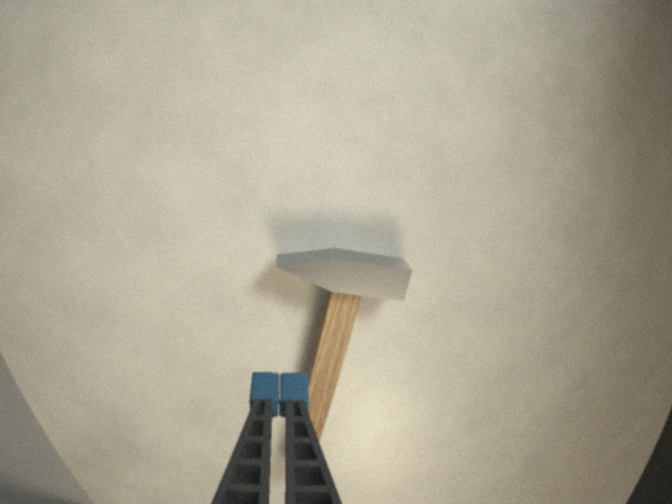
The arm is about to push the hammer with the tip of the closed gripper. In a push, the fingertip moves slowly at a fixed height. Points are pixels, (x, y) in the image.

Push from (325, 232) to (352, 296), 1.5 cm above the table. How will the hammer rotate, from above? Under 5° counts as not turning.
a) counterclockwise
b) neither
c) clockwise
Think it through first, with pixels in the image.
In the image, it goes mostly down.
The center of mass is at (349, 290).
The push's line passes through the center of mass.
Pushing down, through the center of mass, slides it with almost no turn.
Answer: b
